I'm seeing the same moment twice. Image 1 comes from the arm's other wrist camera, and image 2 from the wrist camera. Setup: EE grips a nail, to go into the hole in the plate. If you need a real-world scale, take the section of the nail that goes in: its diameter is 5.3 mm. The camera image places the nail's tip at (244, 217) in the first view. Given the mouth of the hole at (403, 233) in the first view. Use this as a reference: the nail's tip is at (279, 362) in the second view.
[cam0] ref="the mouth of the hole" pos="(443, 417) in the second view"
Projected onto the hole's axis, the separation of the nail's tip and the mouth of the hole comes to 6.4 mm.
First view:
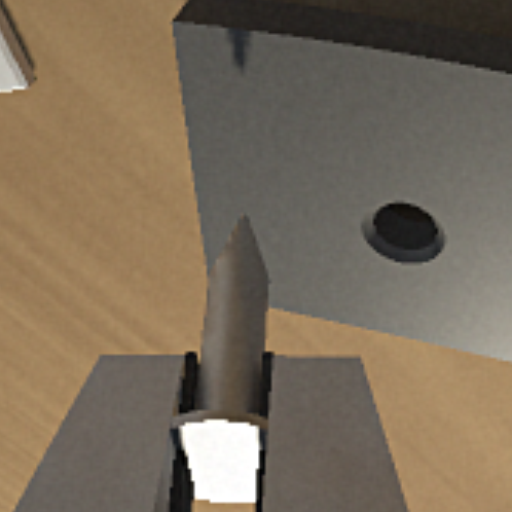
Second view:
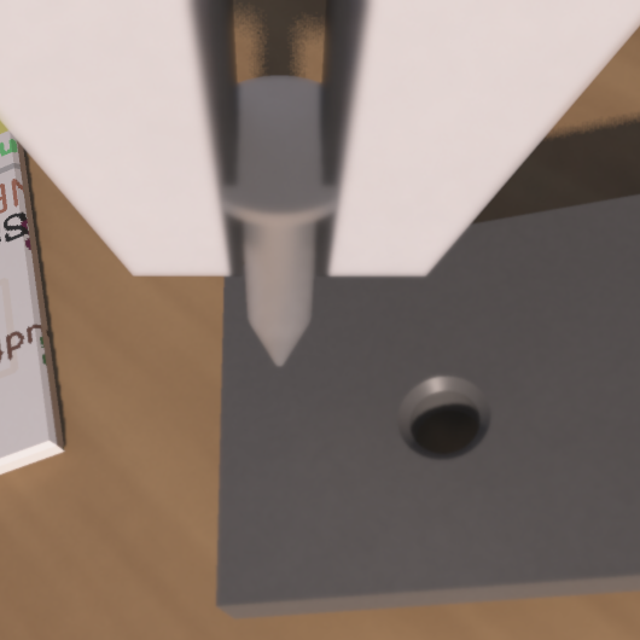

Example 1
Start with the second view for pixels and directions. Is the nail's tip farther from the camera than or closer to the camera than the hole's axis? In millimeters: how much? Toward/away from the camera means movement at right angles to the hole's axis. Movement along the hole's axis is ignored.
farther, 8.5 mm

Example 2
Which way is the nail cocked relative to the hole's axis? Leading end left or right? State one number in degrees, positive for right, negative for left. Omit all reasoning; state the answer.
-15.4

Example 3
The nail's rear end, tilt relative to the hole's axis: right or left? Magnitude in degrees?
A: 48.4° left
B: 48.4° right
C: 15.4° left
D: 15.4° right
D

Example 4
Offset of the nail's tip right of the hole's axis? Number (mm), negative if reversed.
-12.1

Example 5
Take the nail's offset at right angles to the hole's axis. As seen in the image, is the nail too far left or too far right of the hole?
Too far left
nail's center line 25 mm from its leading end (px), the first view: (225, 443)
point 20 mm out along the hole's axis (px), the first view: (352, 394)
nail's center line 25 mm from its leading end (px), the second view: (279, 163)
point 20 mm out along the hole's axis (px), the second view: (416, 299)
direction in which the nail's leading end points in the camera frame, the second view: [0.00, 0.41, 0.91]
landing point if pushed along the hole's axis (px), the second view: (296, 393)
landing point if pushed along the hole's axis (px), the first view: (266, 173)

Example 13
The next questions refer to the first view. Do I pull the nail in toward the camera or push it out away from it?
Push it out away from the camera, 0.7 mm.

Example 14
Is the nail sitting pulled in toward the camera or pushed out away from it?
Pulled in toward the camera, 0.7 mm.
